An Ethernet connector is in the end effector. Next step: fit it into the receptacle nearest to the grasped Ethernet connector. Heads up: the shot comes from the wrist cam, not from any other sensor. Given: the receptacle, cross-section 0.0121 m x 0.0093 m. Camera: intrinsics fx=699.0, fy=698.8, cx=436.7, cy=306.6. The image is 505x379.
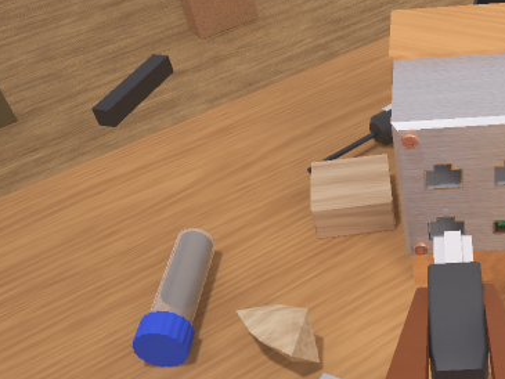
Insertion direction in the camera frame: [-0.02, -0.73, 0.68]
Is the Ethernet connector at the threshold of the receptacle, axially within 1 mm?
No
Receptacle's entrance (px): (443, 179)
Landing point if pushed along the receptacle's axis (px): (449, 188)
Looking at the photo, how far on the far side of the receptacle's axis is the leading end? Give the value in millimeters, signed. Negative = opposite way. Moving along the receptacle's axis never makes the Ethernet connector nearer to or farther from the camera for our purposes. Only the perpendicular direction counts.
4.0
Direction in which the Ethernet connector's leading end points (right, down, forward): [-0.02, -0.73, 0.68]
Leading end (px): (452, 244)
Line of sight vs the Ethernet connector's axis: 42°
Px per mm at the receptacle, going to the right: 3.0
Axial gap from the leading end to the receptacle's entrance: 28.0 mm
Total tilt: 0°
